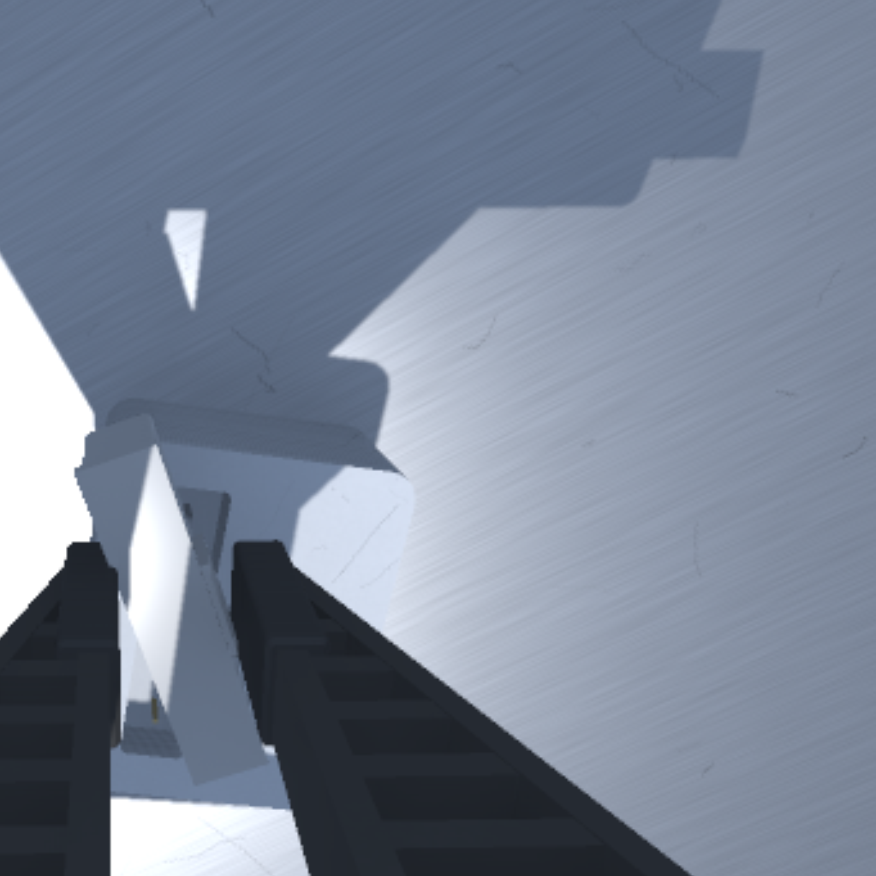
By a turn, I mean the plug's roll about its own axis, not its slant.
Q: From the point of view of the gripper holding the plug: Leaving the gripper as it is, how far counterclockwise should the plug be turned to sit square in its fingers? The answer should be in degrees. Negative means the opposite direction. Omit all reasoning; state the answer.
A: -19
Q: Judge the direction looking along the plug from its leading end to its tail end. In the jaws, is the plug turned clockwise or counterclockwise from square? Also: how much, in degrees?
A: clockwise, 19°
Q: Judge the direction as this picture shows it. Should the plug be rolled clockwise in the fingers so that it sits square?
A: yes
